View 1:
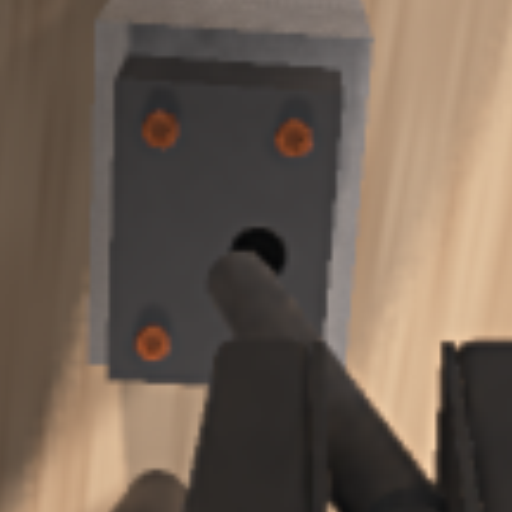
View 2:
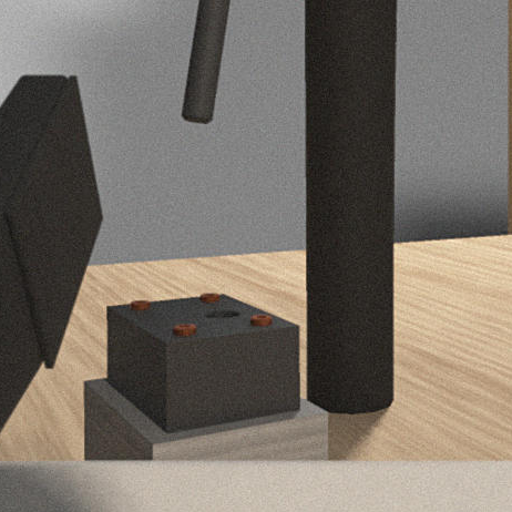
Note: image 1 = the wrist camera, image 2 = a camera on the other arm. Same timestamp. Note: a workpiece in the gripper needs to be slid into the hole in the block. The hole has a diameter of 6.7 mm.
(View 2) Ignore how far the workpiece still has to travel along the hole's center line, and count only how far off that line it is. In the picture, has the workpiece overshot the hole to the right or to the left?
It has overshot to the left.
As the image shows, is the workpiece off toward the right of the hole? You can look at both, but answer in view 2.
No
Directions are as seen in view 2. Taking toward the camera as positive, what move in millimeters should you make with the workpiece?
7.0 mm
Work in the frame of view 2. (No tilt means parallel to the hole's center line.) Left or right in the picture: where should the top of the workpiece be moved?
Left
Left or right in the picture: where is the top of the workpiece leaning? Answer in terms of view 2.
Right
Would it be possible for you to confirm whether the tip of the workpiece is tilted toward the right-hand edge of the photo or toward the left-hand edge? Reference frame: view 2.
It is tilted toward the left-hand edge.
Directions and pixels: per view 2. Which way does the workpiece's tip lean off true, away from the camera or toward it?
Toward
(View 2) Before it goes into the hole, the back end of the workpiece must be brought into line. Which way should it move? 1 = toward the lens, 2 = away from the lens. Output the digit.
1
